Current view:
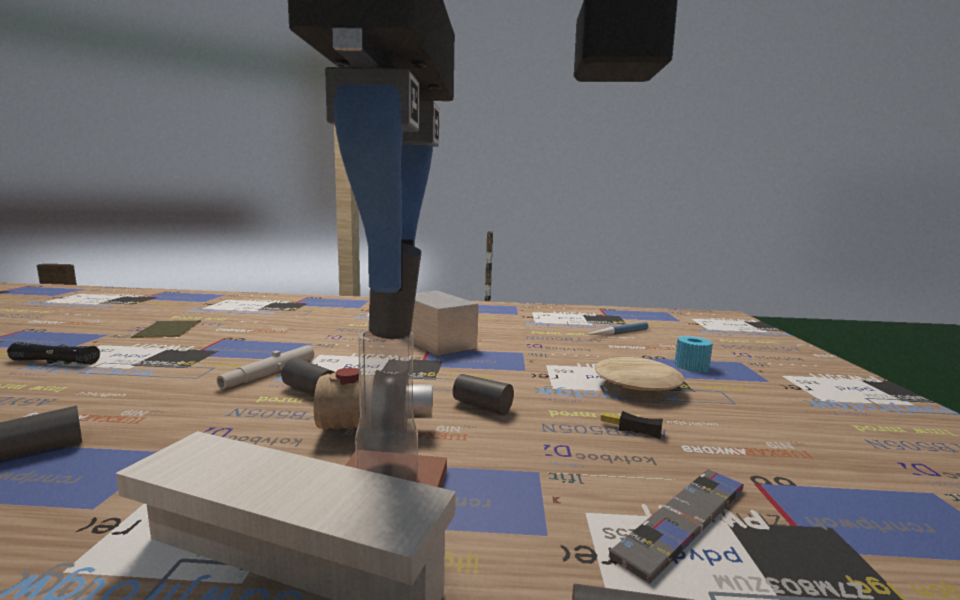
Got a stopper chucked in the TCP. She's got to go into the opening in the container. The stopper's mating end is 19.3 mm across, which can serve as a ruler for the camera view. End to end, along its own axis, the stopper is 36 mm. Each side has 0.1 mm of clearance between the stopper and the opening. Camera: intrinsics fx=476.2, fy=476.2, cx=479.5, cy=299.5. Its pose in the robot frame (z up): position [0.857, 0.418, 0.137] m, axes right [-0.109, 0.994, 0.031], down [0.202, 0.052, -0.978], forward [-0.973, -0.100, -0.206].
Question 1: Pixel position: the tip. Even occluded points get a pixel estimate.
(389, 329)

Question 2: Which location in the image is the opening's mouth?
(385, 333)

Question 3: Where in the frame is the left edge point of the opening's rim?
(362, 334)

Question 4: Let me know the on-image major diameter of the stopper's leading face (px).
42 px

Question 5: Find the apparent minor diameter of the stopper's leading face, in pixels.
18 px

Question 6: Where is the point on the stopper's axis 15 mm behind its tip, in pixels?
(392, 297)

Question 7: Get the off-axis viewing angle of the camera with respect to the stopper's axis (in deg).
64 degrees

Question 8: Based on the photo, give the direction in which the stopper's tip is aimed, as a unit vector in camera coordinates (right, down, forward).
[-0.14, 0.92, 0.36]

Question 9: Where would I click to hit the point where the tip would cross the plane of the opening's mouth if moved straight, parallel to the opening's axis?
(390, 333)

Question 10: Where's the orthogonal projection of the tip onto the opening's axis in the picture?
(385, 329)

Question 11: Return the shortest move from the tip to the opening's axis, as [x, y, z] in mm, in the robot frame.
[0.1, -1.8, 0.0]

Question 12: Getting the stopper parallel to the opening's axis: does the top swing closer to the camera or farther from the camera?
farther

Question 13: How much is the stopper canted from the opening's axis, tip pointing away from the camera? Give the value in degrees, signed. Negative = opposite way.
10

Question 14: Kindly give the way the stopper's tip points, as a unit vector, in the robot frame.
[-0.14, -0.13, -0.98]
